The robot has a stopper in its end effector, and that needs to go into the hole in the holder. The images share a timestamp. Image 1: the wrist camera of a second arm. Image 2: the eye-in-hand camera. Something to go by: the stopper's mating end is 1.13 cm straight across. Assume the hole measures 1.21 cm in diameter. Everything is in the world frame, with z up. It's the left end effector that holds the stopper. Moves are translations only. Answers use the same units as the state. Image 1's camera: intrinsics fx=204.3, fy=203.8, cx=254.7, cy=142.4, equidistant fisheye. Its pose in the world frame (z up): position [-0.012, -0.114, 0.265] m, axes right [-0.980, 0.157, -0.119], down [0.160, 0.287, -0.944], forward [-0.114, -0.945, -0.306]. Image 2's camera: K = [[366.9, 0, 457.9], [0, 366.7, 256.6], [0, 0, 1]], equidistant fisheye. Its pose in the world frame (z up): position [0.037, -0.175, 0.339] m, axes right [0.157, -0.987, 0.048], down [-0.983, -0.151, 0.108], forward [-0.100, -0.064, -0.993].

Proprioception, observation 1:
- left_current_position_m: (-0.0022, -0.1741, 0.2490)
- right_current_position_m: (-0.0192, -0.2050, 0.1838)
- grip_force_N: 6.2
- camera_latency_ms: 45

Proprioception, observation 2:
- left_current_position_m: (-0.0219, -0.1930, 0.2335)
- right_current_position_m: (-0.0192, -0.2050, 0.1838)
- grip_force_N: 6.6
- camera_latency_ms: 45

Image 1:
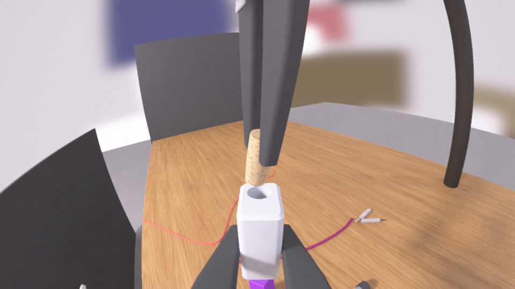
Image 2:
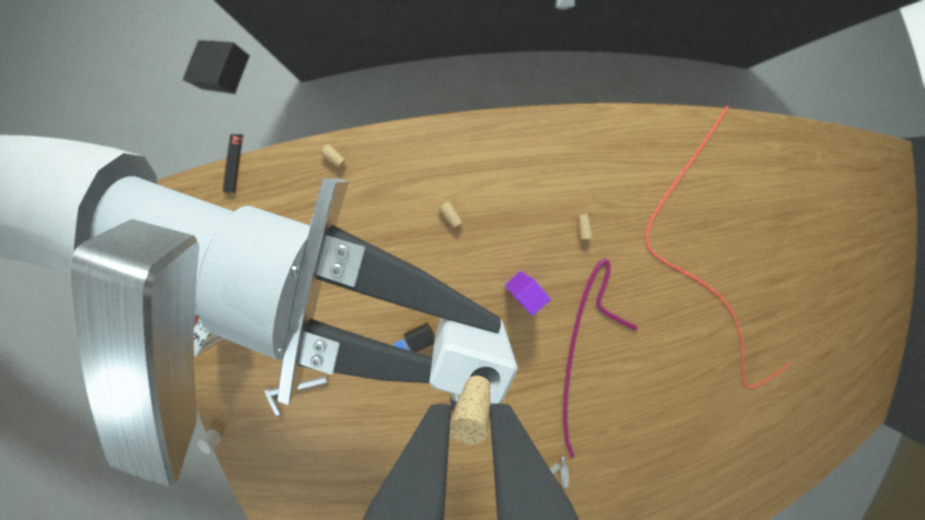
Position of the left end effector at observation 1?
(-0.0022, -0.1741, 0.2490)
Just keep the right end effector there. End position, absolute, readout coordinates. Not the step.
(-0.0192, -0.2050, 0.1838)
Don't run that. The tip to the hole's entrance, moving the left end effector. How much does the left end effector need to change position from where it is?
(-0.0015, -0.0040, -0.0093)
